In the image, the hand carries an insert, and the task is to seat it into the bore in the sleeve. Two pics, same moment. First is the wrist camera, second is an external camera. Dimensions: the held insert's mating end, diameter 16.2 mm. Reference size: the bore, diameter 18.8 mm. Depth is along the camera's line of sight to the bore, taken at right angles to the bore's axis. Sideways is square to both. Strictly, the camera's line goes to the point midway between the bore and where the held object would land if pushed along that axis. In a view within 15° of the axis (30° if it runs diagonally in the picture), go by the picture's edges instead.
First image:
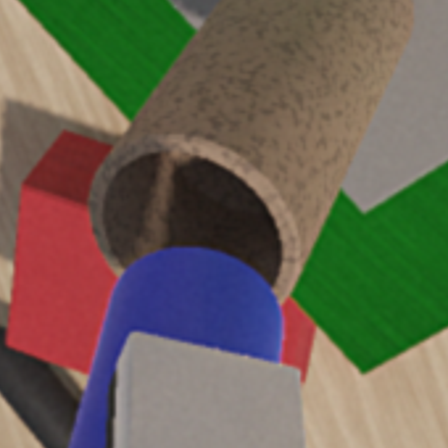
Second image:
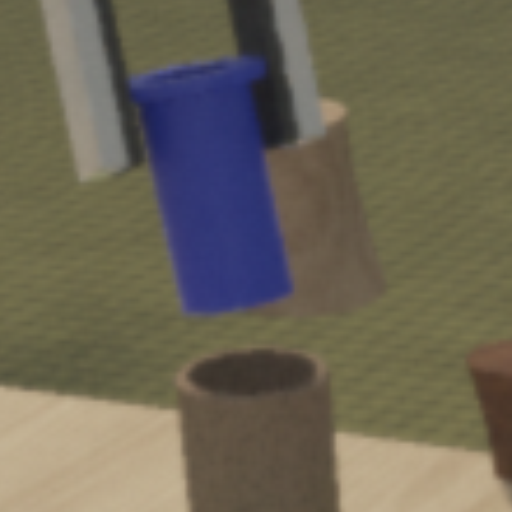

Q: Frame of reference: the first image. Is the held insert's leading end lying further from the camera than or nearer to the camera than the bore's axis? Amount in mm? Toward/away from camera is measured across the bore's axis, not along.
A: 0 mm
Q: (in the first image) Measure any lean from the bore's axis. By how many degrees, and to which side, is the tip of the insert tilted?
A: 12° to the left
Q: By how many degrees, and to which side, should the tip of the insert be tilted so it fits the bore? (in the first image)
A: 12° to the right
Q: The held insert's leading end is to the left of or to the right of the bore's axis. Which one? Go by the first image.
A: Right
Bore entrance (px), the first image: x=190, y=234
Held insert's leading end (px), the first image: x=195, y=319
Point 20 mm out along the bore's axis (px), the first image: x=110, y=370
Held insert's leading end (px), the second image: x=238, y=301
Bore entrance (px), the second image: x=252, y=372
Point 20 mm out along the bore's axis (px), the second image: x=240, y=239
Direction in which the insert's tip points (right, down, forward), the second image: [0.16, 0.93, 0.32]
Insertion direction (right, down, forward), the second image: [0.00, 0.89, 0.46]
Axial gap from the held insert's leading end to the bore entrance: 9 mm
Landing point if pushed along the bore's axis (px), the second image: x=244, y=362
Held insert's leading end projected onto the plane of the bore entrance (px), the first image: x=228, y=258
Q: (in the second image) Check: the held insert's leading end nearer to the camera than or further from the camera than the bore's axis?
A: Further
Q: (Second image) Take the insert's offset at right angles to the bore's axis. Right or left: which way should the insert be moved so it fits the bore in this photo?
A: right
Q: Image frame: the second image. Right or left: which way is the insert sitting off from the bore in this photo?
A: left
